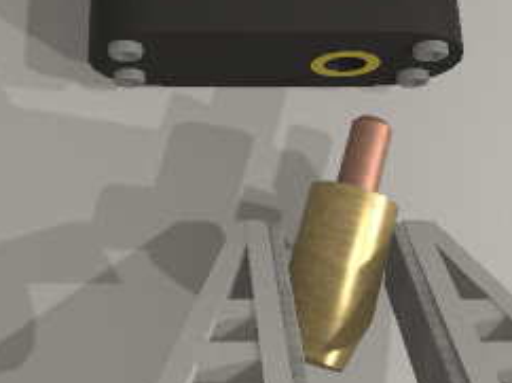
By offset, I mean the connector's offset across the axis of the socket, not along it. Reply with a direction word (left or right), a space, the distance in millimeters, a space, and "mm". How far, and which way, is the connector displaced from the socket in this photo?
right 3.3 mm

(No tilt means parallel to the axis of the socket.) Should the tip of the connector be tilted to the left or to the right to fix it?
The tip should be tilted to the left.
